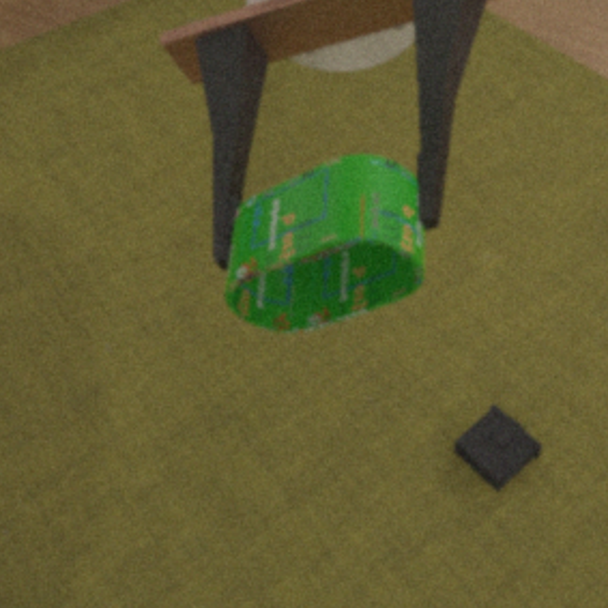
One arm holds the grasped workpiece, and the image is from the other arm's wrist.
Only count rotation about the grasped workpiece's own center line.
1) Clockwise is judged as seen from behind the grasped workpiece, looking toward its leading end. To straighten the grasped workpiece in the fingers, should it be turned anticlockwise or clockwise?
anticlockwise
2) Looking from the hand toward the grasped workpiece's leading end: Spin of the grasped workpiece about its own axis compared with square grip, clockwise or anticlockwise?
clockwise
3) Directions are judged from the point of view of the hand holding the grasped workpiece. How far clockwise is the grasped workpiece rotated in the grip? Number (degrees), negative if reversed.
15
